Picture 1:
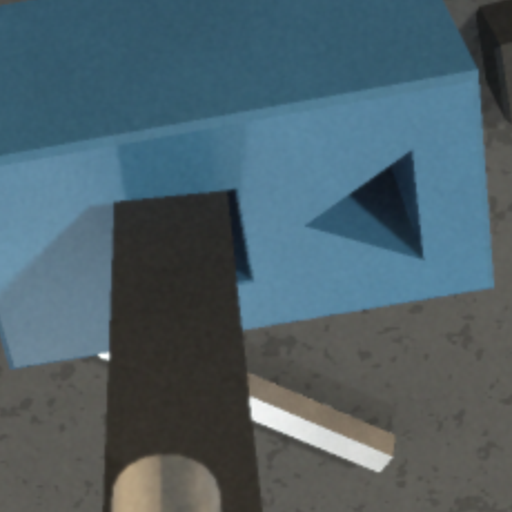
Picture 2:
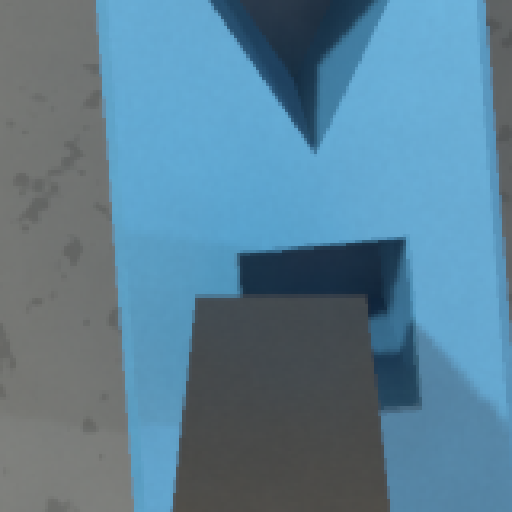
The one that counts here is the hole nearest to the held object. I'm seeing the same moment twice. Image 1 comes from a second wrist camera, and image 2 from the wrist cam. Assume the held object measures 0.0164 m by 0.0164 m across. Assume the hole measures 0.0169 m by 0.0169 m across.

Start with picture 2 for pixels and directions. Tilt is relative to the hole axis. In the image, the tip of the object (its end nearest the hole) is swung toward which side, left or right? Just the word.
right
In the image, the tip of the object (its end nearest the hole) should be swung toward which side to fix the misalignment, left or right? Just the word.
left
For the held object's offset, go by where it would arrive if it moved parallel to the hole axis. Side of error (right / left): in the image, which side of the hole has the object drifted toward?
Left
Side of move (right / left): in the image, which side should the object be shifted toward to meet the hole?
Right
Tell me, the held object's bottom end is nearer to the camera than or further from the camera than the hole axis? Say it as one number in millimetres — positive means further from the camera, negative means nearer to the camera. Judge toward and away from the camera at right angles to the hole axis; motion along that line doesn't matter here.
1
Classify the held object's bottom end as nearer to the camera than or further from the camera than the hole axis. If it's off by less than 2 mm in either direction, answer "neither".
neither
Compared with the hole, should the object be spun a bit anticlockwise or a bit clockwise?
anticlockwise
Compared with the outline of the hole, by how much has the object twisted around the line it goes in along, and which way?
Clockwise, 4°.
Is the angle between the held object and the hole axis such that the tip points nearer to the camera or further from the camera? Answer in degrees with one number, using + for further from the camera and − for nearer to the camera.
-1
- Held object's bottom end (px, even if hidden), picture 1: x=176, y=241
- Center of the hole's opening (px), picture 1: x=189, y=246
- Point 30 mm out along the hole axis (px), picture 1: x=202, y=368
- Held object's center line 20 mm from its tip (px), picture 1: x=179, y=315
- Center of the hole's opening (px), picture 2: x=328, y=331
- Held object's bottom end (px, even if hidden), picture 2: x=281, y=375
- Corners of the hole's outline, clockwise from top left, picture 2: x=238, y=255, x=406, y=239, x=418, y=406, x=251, y=424
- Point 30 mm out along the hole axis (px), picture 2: x=360, y=463
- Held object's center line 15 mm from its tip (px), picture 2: x=281, y=446
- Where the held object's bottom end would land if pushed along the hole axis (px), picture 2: x=277, y=351
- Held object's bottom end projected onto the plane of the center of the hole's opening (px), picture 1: x=173, y=218
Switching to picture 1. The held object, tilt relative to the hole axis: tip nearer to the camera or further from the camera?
Further
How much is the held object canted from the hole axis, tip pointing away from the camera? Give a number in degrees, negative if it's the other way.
4
